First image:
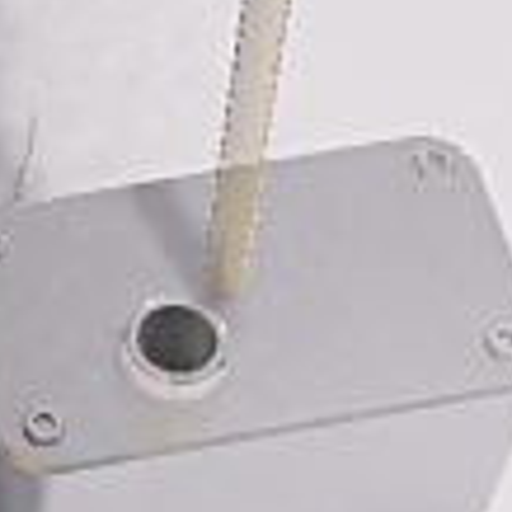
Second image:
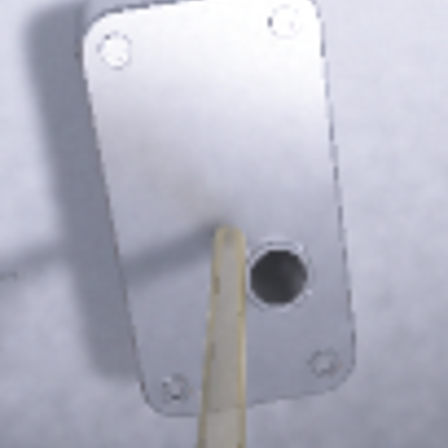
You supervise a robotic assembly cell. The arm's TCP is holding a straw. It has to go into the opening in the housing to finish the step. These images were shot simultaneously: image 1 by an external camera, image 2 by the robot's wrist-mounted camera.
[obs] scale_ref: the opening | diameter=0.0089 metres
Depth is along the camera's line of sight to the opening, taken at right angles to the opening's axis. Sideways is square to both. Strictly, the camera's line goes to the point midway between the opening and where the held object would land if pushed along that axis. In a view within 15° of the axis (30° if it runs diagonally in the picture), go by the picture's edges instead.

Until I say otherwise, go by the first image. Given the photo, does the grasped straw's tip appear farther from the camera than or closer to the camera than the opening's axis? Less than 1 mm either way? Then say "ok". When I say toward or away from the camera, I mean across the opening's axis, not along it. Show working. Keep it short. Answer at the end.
The first image: tip at (222, 276), opening at (177, 339)
The second image: tip at (229, 241), opening at (278, 277)
Let g be the gap along the axis, d the offset away from the first image's camera, and s the offset to the right in the first image
s ≈ 3.2 mm
In the first image it looks 7.8 mm out along the axis: 0.55 g + 0.83 d - 0.01 s = 7.8
In the second image it looks -8.3 mm out along the axis: 0.33 g - 0.7 d - 0.63 s = -8.3
Solving: g = 0.4 mm, d = 9.2 mm
Final answer: farther

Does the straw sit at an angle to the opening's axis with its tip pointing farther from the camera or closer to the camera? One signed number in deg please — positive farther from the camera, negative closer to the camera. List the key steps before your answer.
If it were straight, the straw would be seen about 35° from end-on
It's seen about 42° from end-on
Its tail end leans 42 - 35 = 7° farther from the camera, so its tip points closer to the camera
Final answer: -7

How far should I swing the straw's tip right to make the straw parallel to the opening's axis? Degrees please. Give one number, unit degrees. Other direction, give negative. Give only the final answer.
-3

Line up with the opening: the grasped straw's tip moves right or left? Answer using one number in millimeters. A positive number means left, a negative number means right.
3.2
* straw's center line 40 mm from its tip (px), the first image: (264, 15)
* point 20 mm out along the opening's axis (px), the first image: (202, 235)
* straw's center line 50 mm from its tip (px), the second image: (224, 364)
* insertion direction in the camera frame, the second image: [-0.14, -0.43, 0.89]
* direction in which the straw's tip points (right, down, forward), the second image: [0.00, -0.44, 0.90]
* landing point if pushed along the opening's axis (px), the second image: (229, 240)
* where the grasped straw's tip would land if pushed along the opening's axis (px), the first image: (222, 278)

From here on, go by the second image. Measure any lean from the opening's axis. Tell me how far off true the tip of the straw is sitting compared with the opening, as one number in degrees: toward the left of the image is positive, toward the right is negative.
-7°

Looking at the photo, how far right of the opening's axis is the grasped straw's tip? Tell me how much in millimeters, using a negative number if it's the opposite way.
-4.0

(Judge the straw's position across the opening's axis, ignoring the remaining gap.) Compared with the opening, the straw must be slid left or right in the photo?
Right
